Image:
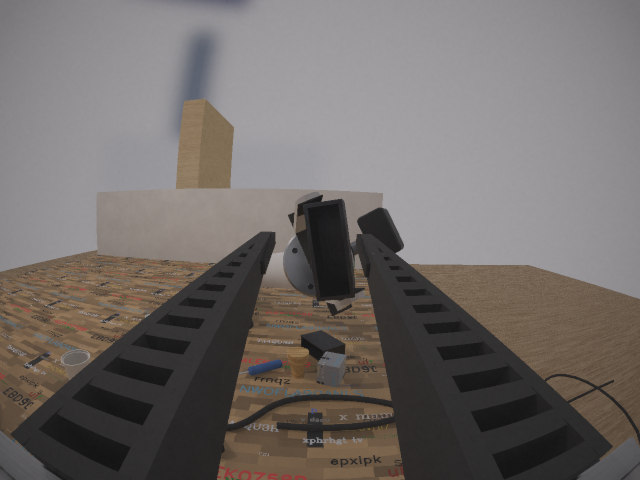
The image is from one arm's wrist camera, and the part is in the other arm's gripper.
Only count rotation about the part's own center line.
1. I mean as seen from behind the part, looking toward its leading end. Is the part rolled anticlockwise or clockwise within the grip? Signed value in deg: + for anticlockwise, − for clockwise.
17
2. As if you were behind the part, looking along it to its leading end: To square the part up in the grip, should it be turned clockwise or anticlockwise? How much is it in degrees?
Clockwise, 17°
